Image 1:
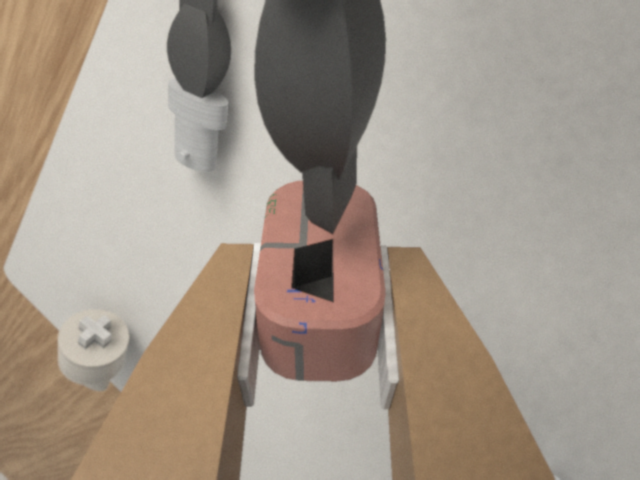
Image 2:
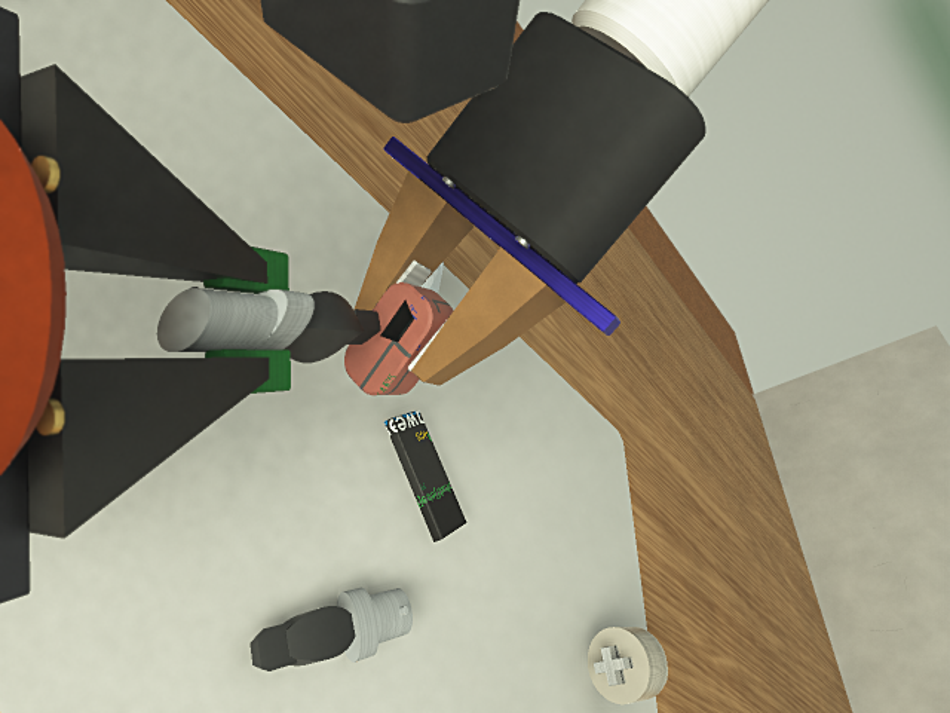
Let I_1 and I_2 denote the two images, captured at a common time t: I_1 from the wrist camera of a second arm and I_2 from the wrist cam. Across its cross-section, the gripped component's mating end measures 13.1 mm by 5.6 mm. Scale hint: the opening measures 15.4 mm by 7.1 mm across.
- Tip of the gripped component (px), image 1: [330, 213]
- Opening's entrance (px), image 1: [313, 268]
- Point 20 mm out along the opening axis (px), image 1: [313, 171]
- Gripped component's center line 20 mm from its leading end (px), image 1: [326, 104]
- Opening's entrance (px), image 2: [399, 324]
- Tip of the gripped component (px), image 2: [370, 330]
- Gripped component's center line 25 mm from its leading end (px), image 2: [318, 327]
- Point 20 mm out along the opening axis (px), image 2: [360, 318]
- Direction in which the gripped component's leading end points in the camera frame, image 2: [0.43, -0.01, 0.90]
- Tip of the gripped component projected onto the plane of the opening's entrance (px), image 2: [384, 332]
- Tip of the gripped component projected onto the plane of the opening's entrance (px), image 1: [329, 246]
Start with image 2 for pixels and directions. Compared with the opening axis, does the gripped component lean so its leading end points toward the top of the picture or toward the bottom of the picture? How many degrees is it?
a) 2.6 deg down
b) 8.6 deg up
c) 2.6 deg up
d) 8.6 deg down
c
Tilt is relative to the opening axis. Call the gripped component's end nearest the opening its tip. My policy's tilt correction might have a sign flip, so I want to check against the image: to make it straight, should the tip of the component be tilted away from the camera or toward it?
The tip should be tilted toward the camera.
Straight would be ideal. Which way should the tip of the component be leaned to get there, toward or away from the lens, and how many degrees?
Toward the lens, 2.3°
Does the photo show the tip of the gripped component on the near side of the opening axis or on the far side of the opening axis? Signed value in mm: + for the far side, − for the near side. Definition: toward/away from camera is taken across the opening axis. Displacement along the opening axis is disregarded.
5.2
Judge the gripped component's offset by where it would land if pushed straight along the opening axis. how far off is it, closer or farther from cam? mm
farther, 5.2 mm
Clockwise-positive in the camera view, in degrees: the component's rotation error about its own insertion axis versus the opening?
18.5°
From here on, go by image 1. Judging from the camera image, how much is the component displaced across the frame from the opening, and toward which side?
2.7 mm toward the right
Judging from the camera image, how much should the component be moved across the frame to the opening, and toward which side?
2.7 mm toward the left
